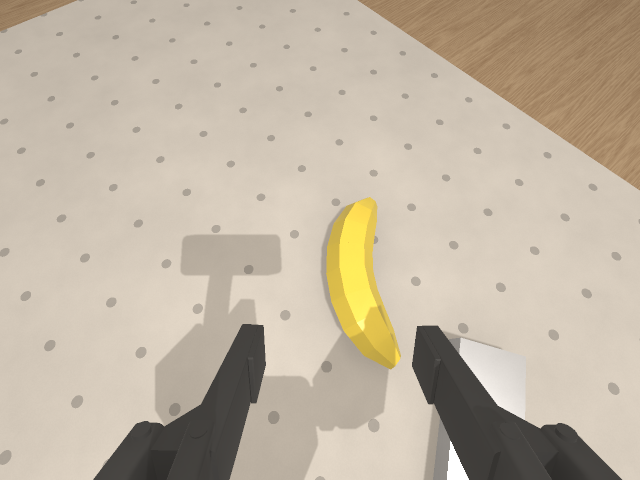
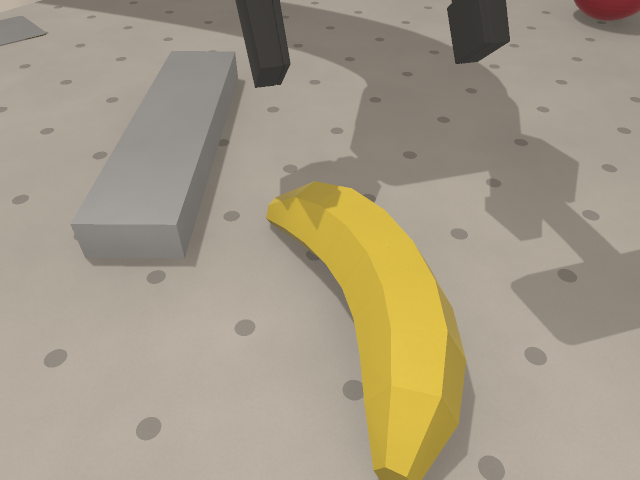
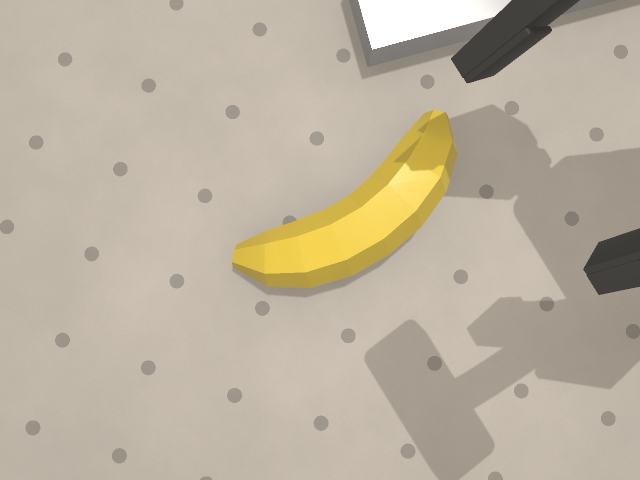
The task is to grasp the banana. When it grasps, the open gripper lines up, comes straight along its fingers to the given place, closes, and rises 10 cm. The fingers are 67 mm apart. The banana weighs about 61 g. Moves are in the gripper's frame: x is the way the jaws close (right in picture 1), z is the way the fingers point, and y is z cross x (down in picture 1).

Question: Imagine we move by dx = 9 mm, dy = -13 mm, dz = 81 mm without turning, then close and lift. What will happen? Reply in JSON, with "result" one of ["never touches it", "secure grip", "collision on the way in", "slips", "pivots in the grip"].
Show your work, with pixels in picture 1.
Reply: Open fingertips: (296, 254) and (391, 255)
Their height above the table: 13 mm
Way in: clear.
The fingers overlap it by 29 mm from their tips.
Width at the pads: 32 mm
Once gripped, the pads press on it head-on.
Weight: about 61 g
Center of mass: (357, 272)
The pads can hold that.
Answer: {"result": "secure grip"}
